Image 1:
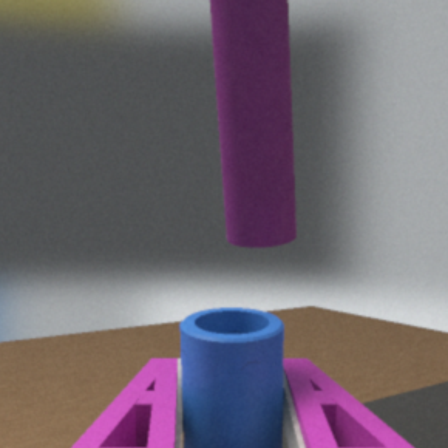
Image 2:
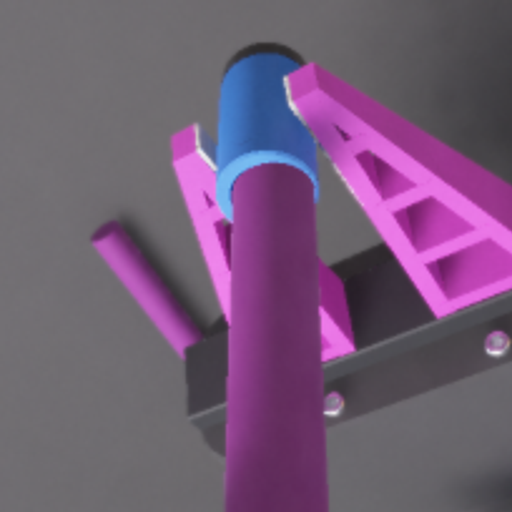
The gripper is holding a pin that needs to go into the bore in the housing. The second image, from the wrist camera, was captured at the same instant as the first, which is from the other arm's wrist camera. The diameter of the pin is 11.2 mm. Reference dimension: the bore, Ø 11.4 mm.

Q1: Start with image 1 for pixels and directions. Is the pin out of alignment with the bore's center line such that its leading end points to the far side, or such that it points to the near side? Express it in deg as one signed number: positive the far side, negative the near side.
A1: +7

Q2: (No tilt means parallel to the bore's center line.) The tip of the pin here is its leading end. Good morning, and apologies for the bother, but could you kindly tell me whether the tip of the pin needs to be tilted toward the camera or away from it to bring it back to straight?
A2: Toward

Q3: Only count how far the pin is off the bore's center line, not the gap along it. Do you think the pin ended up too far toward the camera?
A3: No

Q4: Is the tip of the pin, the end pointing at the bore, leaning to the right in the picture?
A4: Yes

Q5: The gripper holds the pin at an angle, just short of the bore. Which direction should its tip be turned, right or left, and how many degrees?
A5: Left, 3 degrees
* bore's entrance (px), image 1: (231, 321)
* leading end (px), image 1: (261, 236)
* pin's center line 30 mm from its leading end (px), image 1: (251, 41)
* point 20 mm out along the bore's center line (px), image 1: (230, 190)
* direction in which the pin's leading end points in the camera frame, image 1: [0.09, 0.95, 0.29]
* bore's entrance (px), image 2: (266, 195)
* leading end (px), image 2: (273, 192)
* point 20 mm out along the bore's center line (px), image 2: (267, 285)
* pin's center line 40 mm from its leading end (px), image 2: (276, 449)
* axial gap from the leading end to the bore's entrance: 11.6 mm
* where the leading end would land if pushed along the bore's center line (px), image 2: (273, 143)
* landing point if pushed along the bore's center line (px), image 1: (261, 306)

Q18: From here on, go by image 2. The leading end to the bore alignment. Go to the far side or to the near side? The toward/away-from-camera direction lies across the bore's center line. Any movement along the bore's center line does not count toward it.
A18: far side
